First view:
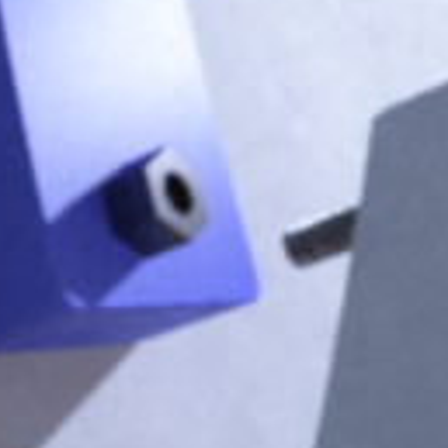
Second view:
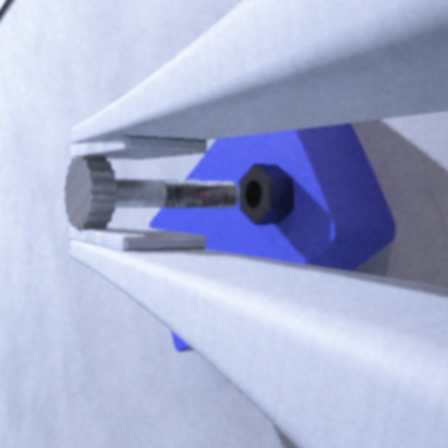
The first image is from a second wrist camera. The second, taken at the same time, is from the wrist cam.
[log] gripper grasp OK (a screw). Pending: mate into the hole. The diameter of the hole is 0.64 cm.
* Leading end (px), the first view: (293, 249)
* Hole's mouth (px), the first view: (178, 193)
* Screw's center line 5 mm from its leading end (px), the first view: (330, 235)
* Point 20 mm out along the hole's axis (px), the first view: (305, 139)
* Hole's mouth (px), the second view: (253, 194)
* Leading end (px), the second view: (231, 194)
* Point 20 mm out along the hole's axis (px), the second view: (182, 192)
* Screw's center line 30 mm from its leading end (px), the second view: (86, 192)
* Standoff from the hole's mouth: 19.5 mm
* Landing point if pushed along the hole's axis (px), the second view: (303, 196)
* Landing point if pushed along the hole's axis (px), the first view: (162, 299)
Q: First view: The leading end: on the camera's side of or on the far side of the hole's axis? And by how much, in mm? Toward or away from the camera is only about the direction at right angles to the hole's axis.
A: Camera's side, 12.2 mm
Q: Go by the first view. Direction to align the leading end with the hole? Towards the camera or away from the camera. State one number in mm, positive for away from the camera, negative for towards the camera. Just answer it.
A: 12.2
